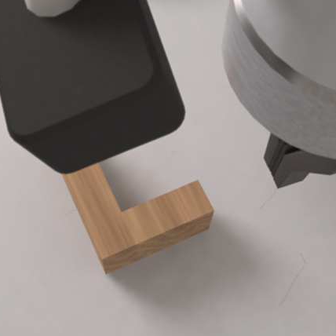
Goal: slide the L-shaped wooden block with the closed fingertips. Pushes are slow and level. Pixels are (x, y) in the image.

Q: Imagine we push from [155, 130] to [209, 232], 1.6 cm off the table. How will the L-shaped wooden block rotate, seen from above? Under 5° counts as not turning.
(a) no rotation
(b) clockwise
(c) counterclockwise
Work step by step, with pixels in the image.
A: In the image, it goes mostly down.
The center of mass is at [116, 203].
The push's line passes right of the center of mass.
Pushing down, right of the center of mass, turns it clockwise.
Answer: b
